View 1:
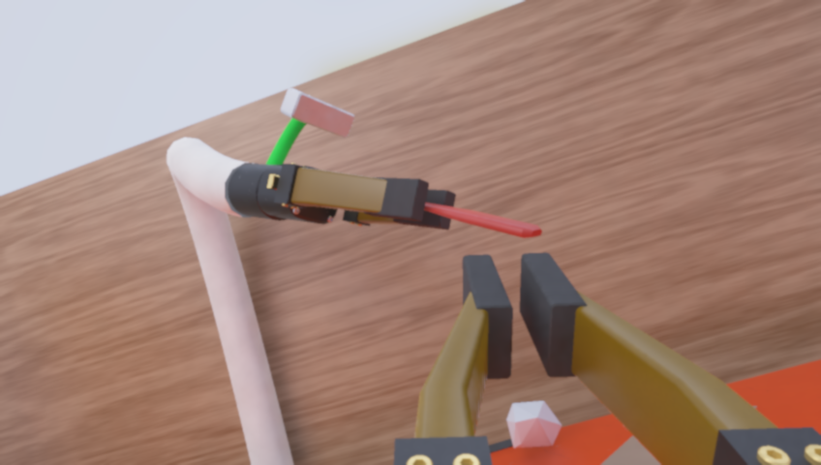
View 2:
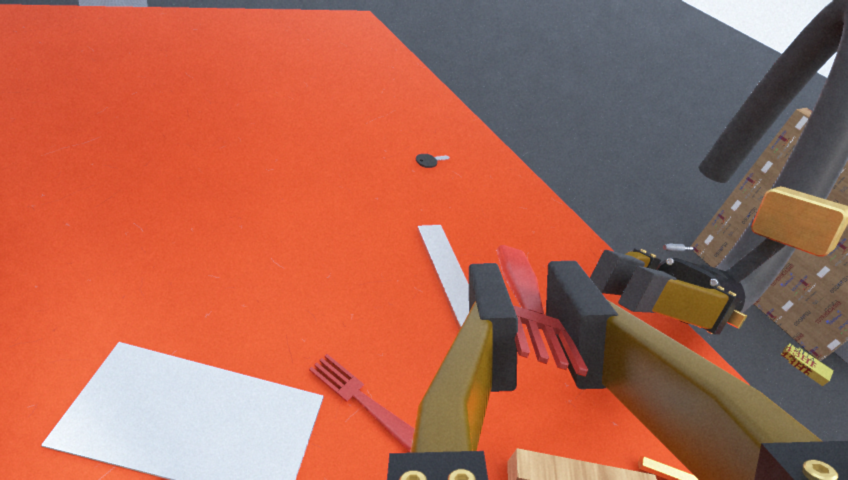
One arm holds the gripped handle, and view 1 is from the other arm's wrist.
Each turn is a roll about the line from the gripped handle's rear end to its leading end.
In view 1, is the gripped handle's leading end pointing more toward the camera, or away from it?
Toward

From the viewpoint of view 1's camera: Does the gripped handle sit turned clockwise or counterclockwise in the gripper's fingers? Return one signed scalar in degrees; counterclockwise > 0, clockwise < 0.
19

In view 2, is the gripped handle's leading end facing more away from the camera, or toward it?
Away
